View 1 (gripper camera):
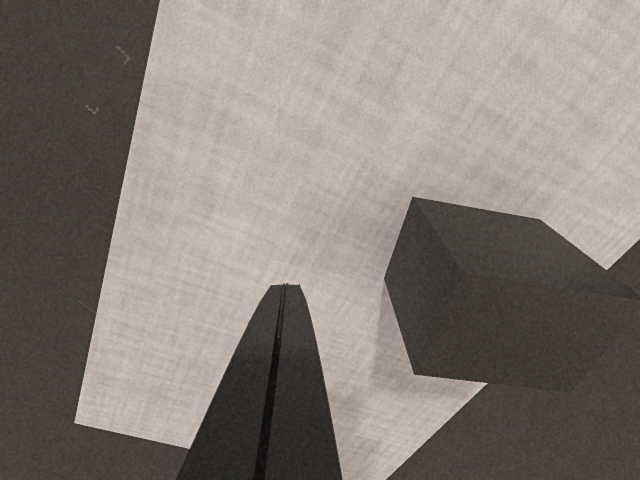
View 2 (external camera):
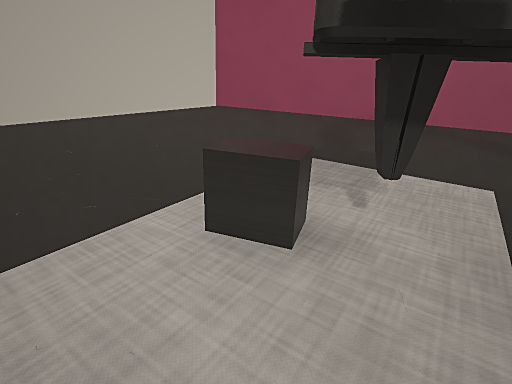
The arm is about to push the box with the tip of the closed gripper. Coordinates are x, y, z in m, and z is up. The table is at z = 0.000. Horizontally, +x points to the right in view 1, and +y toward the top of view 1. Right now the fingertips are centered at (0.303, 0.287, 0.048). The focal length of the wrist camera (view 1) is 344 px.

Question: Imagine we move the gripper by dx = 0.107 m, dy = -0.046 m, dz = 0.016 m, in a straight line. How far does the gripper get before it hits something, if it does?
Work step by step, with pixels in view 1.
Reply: Path of the gripper's tip: (286, 297) to (576, 416)
Height above the table: 0.048 m to 0.064 m
After 0.045 m, a finger hits the box at (417, 368).
Answer: About 0.045 m
